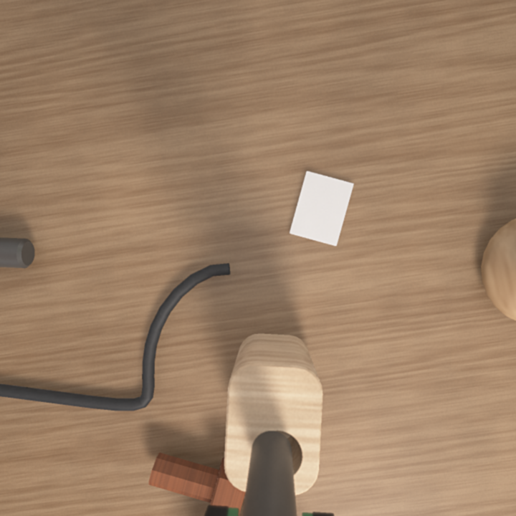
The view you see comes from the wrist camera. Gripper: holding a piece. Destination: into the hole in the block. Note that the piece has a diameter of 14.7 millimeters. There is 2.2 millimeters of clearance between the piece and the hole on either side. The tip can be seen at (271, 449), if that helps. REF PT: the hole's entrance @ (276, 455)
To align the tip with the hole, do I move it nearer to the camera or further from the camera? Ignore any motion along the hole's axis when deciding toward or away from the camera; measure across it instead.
Further

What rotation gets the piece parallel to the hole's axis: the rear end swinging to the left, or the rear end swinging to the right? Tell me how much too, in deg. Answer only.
Right, 1°

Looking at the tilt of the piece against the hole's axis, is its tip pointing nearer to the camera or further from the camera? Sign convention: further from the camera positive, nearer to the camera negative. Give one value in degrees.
2

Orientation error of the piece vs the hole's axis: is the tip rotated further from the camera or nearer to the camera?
Further

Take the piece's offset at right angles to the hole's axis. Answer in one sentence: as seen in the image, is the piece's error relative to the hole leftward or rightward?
Its error is leftward.

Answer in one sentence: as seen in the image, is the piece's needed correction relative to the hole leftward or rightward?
Its needed correction is rightward.
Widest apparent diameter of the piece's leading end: 33 px
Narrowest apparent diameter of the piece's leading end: 32 px
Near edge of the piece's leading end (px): (271, 433)
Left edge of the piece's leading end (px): (255, 449)
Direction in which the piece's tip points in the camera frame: [0.04, 0.02, 1.00]

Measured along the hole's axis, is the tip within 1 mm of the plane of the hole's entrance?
Yes
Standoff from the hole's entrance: 0.4 mm
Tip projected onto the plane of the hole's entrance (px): (271, 448)
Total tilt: 2°
